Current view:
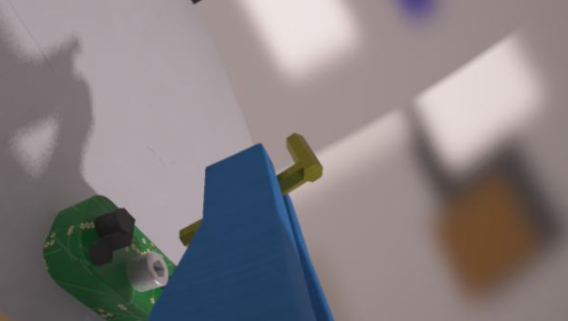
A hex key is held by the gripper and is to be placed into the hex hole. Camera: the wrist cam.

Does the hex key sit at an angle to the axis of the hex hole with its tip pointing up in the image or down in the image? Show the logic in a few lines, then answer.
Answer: Tip at (183, 239)
30 mm back along its center line: (270, 191)
If it were straight, that would be at (275, 200)
The difference has a component of 10.3 px up in the image
At about 3.51 px/mm, that's 10.3 / 3.51 = 2.9 mm
Its rear end leans asin(2.9 / 30) = 6° that way, so its tip points down in the image
Answer: down
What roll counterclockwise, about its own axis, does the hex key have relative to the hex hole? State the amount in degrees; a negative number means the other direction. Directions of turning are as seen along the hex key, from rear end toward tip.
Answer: -2
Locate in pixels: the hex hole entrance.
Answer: (158, 268)
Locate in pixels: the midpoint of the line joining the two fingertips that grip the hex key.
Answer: (250, 185)
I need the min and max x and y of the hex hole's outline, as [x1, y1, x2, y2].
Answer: [153, 259, 164, 277]
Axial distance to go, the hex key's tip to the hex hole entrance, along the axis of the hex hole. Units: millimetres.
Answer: 11.5 mm
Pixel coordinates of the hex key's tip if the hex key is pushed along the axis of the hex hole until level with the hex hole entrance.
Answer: (152, 251)
